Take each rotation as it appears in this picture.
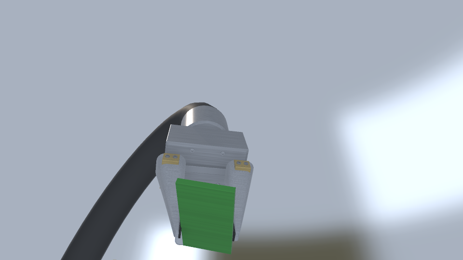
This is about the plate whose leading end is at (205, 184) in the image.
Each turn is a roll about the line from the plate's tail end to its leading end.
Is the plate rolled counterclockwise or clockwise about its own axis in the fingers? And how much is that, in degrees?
clockwise, 13°
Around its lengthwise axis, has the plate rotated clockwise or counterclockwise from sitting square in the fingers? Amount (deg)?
clockwise, 13°
